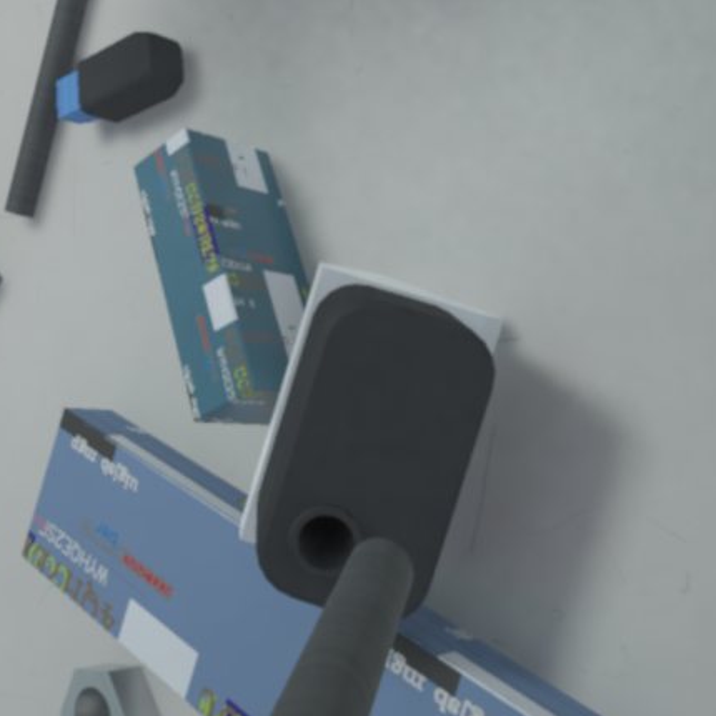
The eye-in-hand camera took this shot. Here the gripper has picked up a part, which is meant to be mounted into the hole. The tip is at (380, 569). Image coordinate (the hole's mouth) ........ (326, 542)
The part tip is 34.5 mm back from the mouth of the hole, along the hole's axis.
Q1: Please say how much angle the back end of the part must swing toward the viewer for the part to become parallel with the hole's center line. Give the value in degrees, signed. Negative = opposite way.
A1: -4
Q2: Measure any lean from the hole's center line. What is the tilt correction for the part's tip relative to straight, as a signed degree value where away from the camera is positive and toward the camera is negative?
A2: -4°
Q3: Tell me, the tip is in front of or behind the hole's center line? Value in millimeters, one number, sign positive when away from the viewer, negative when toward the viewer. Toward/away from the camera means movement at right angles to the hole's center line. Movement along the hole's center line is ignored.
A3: -6
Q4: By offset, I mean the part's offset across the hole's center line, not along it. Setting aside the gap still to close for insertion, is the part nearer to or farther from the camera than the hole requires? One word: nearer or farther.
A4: nearer
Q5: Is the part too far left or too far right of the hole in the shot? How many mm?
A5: Right, 9 mm
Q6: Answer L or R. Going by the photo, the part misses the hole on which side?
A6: R
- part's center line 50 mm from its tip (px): (326, 702)
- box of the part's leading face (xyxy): [348, 537, 413, 601]
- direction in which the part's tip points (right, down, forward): [0.34, -0.01, 0.94]
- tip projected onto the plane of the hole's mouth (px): (361, 506)
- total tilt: 14 degrees
